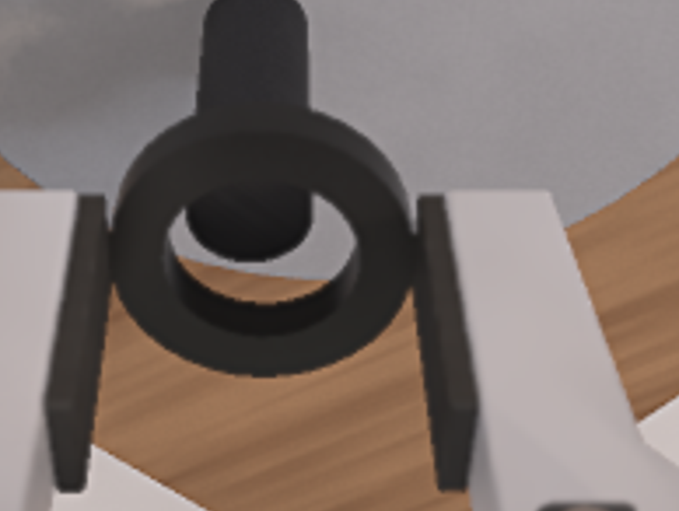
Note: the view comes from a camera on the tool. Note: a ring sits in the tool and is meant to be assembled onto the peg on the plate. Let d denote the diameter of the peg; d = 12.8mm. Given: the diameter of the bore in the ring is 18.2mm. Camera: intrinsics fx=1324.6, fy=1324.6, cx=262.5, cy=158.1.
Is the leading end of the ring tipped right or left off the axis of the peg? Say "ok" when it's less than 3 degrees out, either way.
ok
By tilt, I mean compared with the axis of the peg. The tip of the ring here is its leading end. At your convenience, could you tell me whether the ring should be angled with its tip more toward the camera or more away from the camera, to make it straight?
Toward
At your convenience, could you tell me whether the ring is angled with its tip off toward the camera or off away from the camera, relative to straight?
Away
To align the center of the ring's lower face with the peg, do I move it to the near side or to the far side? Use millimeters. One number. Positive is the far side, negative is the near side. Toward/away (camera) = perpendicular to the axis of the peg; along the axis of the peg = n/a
+1.4
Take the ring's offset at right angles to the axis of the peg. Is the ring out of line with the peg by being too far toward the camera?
Yes
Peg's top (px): [249, 213]
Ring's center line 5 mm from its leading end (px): [261, 259]
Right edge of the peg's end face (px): [313, 215]
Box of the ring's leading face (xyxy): [114, 100, 410, 341]
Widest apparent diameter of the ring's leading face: 297 px
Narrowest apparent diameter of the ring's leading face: 241 px
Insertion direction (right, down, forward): [0.01, -0.58, 0.82]
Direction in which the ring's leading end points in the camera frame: [0.03, -0.54, 0.84]
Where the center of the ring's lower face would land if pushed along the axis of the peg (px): [263, 203]
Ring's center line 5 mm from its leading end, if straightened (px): [262, 261]
